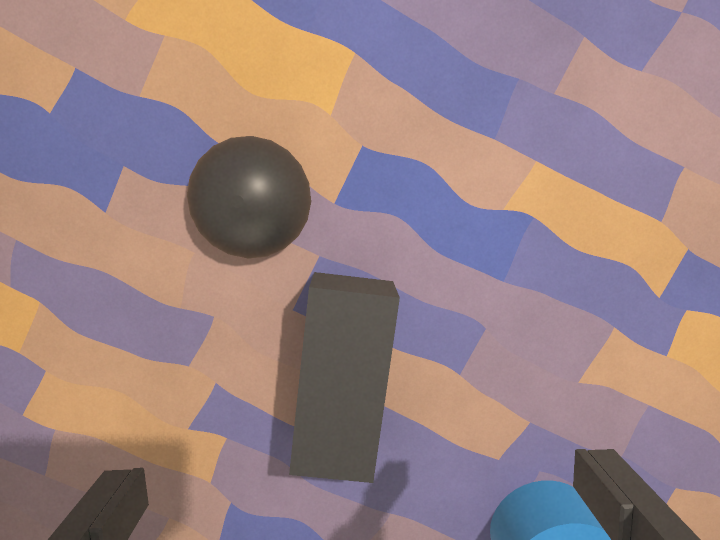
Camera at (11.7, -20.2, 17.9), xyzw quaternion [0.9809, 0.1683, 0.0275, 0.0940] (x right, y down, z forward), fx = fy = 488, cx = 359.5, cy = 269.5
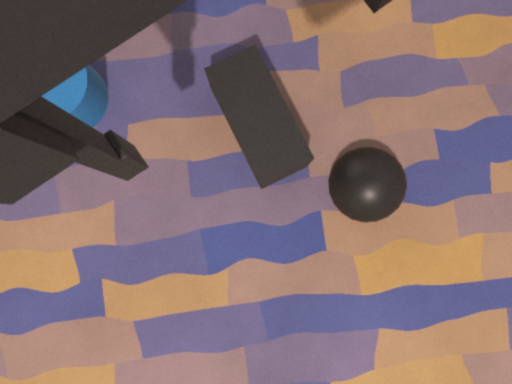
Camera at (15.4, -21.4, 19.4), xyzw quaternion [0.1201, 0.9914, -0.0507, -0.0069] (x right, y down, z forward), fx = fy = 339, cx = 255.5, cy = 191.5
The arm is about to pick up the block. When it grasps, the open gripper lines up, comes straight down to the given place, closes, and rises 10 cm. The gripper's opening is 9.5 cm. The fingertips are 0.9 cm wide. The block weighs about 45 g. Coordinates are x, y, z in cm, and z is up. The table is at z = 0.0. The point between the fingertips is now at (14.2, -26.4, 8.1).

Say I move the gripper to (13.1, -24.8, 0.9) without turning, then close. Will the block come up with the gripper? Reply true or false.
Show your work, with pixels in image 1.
Open fingertips: (210, 314) and (474, 304)
Their height above the table: 0.9 cm
Way in: clear.
The fingers overlap it by 1.6 cm from their tips.
Width at the pads: 3.0 cm
Once gripped, the pads press on it about 5° from head-on.
Weight: about 45 g
Center of mass: (342, 374), 2.4 cm horizontally from the middle of where it's gripped
The pads can hold that.
Answer: true
